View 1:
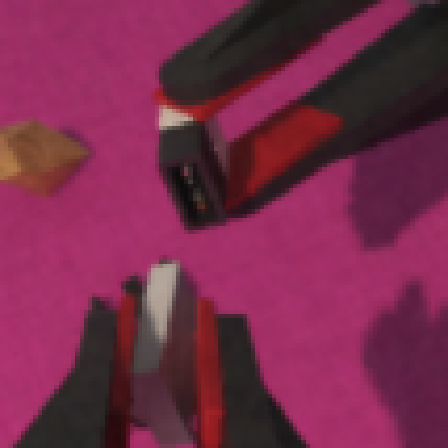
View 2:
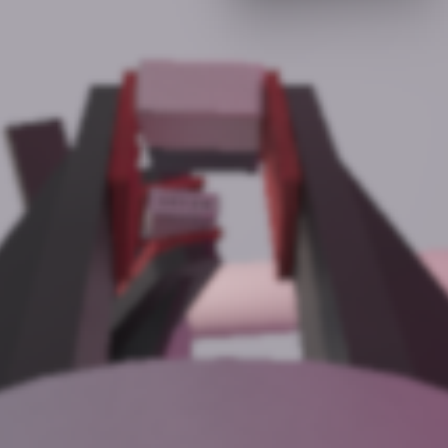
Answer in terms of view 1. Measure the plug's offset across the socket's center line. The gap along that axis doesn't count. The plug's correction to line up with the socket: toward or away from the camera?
Away
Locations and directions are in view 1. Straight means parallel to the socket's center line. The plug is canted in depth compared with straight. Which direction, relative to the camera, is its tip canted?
Away from the camera
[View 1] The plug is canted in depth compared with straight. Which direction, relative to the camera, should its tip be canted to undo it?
Toward the camera
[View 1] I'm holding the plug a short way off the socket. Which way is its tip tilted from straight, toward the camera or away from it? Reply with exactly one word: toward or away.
away
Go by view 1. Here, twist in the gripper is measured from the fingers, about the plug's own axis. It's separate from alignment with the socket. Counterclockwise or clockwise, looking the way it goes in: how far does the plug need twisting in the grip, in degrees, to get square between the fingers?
clockwise, 21.4 degrees
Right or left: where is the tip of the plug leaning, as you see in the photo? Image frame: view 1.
right
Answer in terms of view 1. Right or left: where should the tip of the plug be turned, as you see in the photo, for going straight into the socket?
left
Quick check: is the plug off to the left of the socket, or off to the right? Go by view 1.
It's off to the left.
